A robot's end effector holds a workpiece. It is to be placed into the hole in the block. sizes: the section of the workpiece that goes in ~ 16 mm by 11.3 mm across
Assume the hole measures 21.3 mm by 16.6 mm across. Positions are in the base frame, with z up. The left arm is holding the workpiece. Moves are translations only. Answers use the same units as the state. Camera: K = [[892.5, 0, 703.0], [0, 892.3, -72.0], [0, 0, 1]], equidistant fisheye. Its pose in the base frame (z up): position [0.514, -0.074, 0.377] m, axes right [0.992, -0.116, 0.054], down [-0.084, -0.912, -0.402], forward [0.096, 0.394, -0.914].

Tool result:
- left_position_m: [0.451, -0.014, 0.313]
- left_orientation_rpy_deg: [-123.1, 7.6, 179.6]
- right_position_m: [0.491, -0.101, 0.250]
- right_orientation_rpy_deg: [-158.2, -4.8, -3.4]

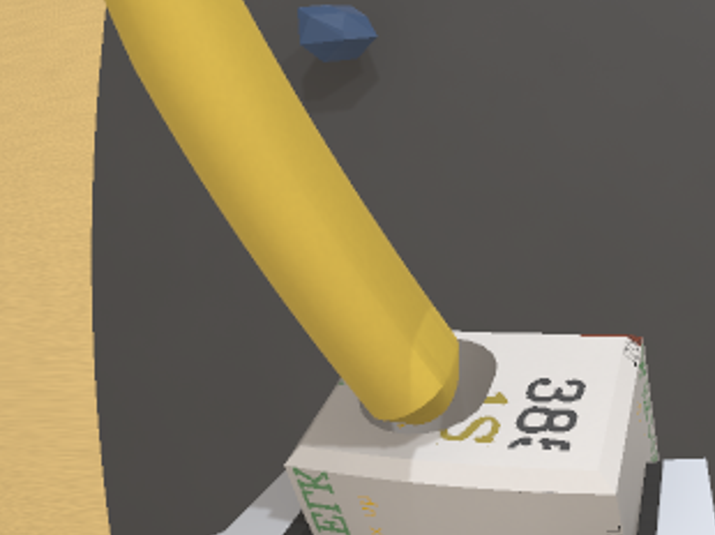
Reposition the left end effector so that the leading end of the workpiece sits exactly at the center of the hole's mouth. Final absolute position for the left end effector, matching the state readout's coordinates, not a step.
[0.449, -0.013, 0.308]
